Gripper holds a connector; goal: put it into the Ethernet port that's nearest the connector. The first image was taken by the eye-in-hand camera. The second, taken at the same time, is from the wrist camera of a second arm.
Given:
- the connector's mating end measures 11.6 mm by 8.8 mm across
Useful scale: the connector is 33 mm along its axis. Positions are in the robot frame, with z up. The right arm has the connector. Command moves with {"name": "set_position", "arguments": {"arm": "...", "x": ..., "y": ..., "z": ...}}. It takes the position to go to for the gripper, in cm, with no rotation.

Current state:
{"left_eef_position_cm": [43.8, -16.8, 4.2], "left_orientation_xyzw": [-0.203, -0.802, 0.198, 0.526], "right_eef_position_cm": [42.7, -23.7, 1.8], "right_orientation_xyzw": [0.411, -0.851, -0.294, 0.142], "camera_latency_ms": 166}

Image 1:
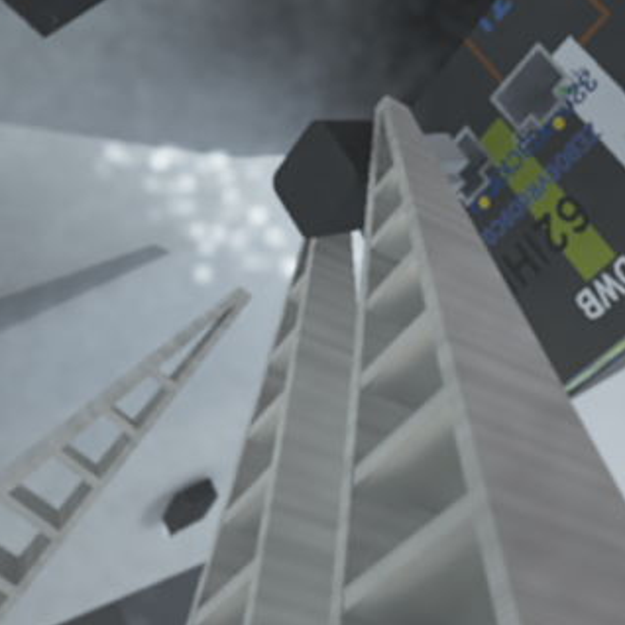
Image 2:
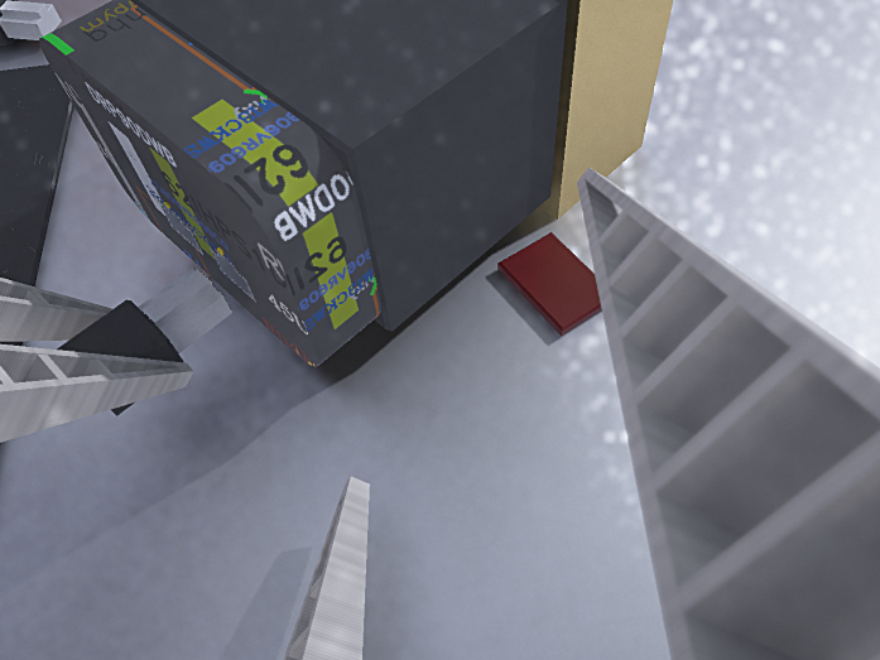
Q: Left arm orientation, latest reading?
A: [-0.203, -0.802, 0.198, 0.526]
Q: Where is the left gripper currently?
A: [43.8, -16.8, 4.2]
